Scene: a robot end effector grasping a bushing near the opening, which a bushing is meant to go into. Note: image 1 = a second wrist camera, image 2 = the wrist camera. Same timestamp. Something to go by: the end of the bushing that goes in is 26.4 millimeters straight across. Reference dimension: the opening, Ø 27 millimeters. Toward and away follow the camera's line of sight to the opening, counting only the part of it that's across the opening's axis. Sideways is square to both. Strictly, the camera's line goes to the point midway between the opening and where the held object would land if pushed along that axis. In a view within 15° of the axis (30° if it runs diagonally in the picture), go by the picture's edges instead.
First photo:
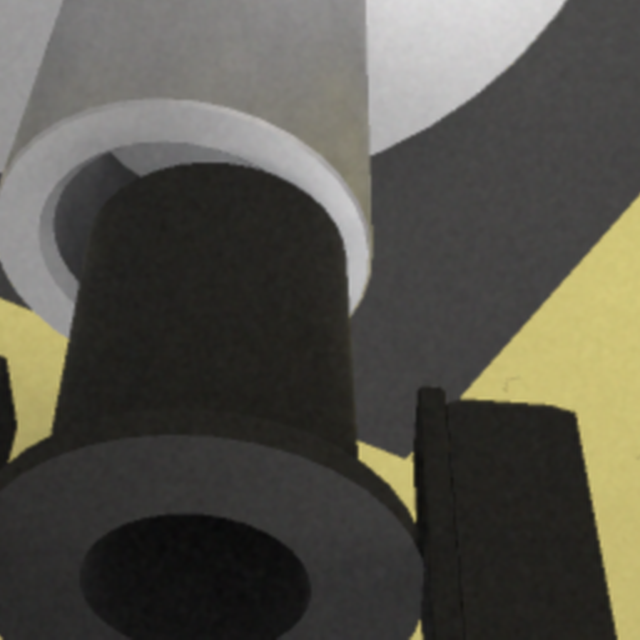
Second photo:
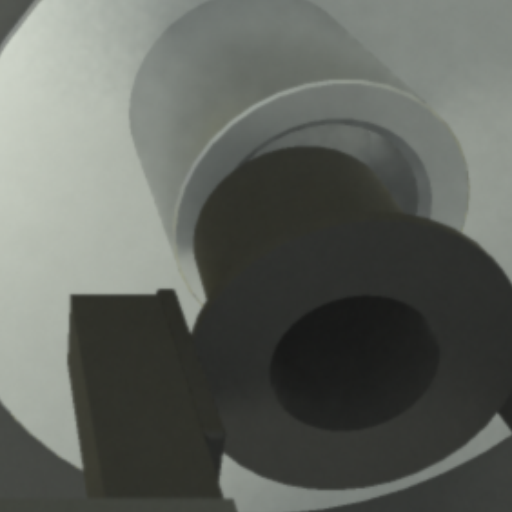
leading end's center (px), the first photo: [215, 260]
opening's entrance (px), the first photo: [178, 250]
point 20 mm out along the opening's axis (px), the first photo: [149, 437]
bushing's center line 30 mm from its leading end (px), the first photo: [195, 579]
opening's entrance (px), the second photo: [320, 221]
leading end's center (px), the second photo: [292, 237]
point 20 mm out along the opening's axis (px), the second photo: [368, 296]
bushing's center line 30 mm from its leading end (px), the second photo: [352, 363]
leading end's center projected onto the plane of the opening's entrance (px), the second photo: [288, 230]
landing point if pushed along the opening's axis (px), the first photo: [217, 244]
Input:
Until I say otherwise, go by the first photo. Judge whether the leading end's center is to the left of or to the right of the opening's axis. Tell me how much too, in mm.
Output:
right, 3.9 mm
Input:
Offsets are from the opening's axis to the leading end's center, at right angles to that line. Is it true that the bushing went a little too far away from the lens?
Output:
No
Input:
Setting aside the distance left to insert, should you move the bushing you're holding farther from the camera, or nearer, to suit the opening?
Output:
Farther
